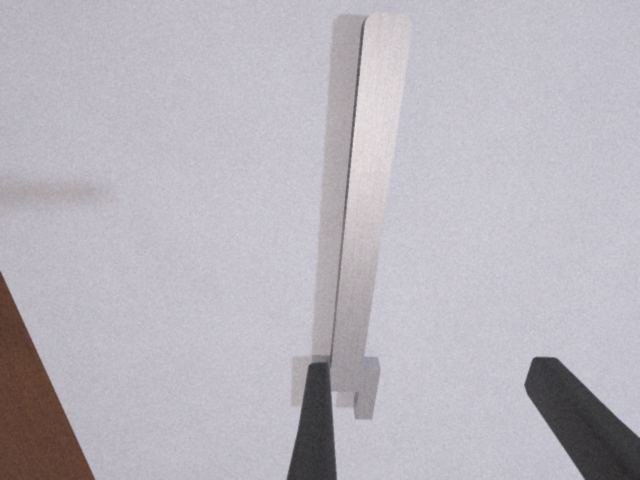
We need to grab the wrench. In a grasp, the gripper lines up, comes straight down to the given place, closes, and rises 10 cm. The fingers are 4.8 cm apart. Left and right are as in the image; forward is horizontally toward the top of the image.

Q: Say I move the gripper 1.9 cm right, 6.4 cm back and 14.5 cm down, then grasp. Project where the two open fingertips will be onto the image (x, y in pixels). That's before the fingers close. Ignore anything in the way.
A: (346, 282) and (416, 280)

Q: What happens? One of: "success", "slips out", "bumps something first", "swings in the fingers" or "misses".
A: bumps something first

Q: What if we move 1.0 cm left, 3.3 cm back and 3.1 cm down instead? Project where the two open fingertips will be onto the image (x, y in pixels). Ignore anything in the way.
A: (295, 379) and (429, 375)

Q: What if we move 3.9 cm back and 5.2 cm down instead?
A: (322, 350) and (436, 348)

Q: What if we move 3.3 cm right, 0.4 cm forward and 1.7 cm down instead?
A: (444, 316) and (613, 313)

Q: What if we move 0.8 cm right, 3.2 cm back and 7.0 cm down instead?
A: (338, 310) and (444, 308)

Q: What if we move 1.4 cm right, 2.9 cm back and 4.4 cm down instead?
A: (359, 342) and (482, 339)

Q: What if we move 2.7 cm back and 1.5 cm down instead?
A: (324, 404) and (479, 400)
